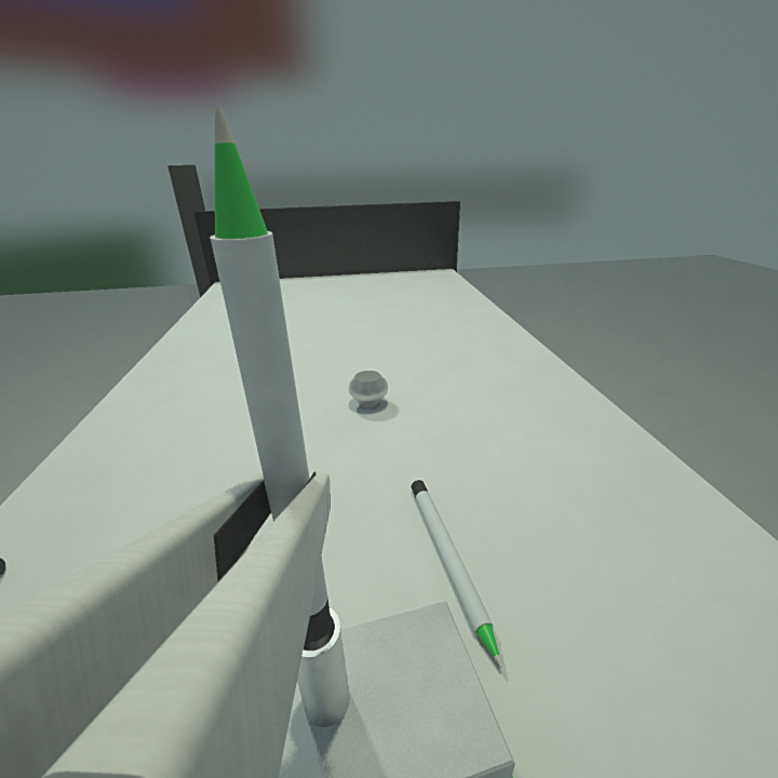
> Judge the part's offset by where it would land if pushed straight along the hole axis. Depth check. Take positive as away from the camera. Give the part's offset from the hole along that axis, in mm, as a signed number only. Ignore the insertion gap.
-5.0
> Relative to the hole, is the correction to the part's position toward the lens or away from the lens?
Away from the lens
